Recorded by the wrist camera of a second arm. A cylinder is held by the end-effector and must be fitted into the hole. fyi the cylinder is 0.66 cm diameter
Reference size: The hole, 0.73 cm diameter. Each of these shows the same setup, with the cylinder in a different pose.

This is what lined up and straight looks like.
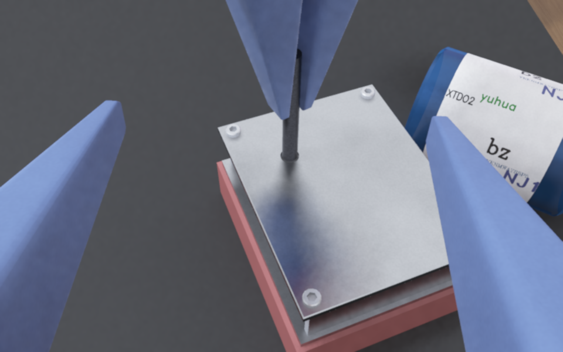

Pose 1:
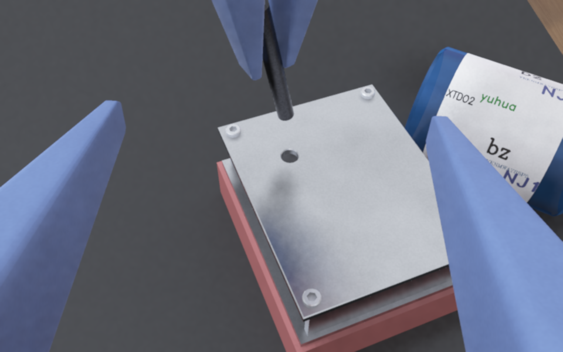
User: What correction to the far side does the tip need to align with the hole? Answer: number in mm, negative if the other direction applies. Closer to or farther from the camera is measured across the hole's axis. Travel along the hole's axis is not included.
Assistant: -3.5

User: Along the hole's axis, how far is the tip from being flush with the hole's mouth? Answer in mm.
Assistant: 21.2 mm

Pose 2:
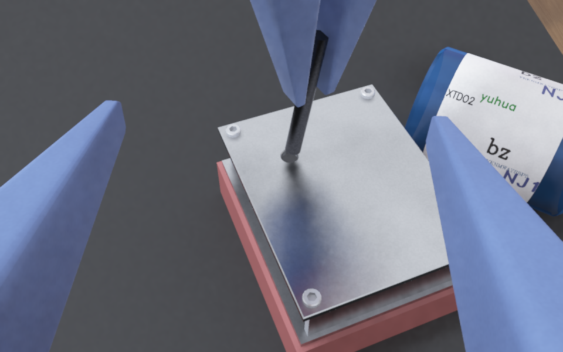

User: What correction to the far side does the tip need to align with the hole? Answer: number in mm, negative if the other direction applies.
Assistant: +1.4

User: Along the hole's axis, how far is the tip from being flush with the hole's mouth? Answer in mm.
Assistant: 5.6 mm

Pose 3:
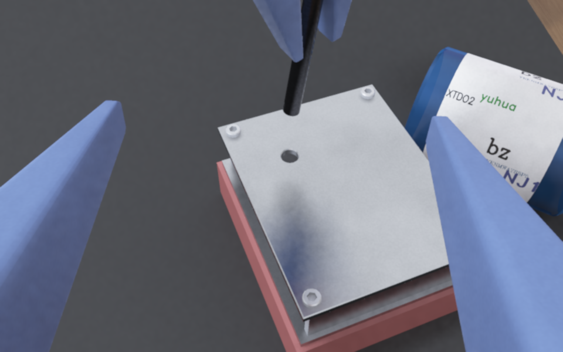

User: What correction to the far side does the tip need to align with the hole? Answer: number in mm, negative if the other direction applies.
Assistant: +0.1

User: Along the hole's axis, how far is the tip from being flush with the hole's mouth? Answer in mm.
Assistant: 26.9 mm

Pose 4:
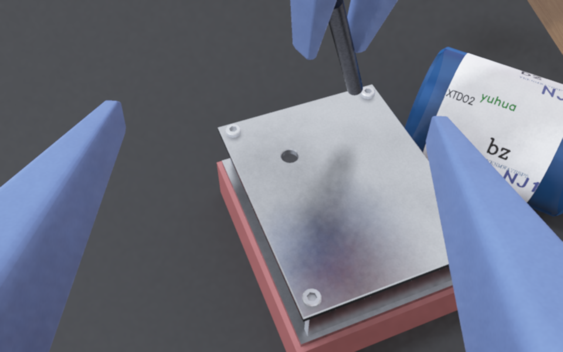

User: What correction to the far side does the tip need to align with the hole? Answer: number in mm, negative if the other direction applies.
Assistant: -21.5

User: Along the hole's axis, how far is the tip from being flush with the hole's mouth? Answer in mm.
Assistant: 21.3 mm

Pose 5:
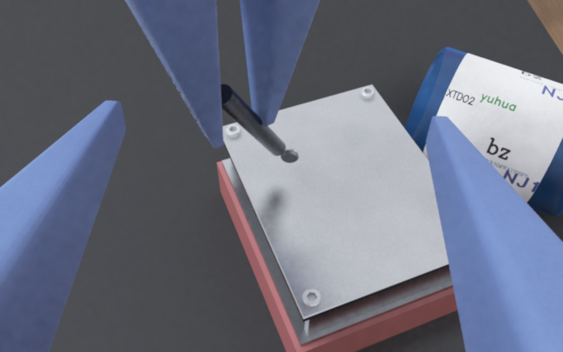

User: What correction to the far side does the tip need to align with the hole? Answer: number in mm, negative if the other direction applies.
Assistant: +9.1

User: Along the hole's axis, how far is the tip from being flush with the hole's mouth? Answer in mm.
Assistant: 15.3 mm

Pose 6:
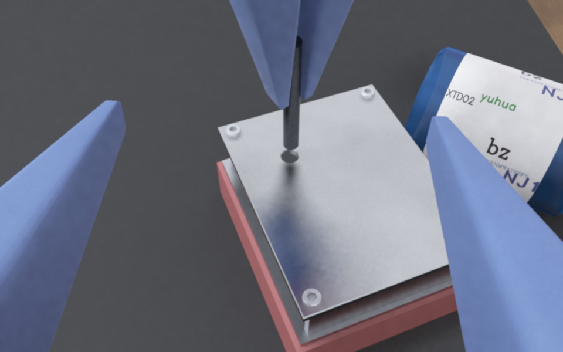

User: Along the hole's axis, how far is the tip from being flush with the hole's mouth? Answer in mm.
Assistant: 7.6 mm
